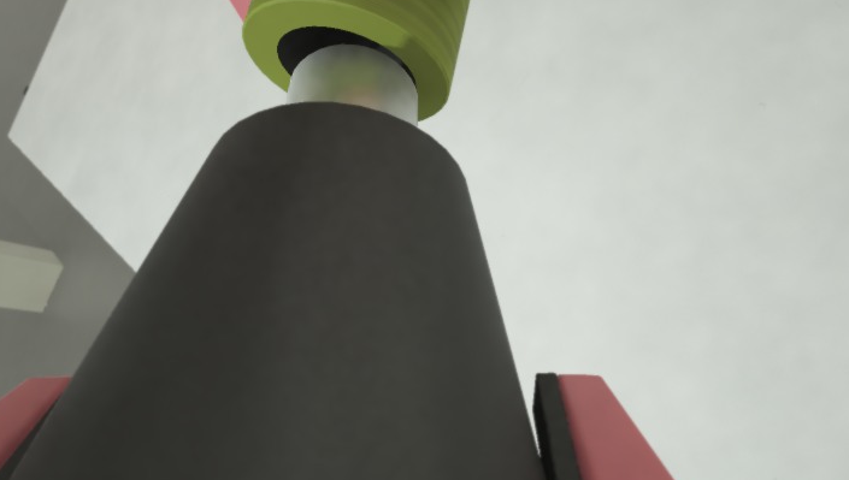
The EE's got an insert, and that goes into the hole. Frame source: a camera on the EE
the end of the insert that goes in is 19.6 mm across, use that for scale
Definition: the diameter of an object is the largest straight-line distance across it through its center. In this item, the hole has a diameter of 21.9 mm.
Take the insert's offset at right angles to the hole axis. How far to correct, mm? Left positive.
2.0 mm

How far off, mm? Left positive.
-2.0 mm

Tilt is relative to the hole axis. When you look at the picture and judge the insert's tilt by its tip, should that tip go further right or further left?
The tip should go further right.

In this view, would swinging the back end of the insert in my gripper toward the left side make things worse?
No

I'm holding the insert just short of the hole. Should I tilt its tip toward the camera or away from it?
Toward the camera.
